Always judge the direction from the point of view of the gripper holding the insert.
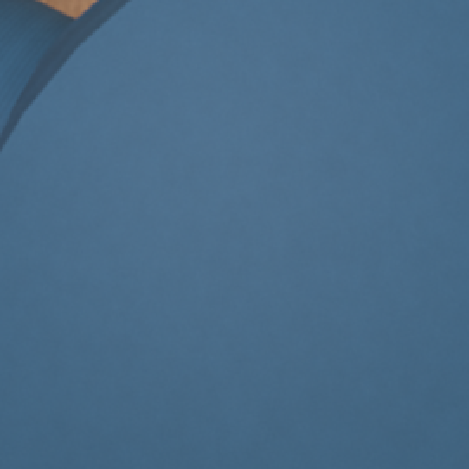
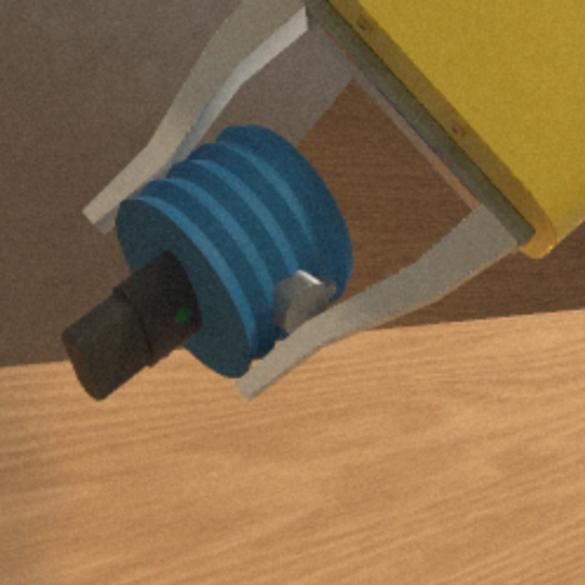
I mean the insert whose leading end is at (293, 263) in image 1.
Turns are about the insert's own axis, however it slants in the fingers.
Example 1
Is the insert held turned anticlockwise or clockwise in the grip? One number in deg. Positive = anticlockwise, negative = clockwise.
-30
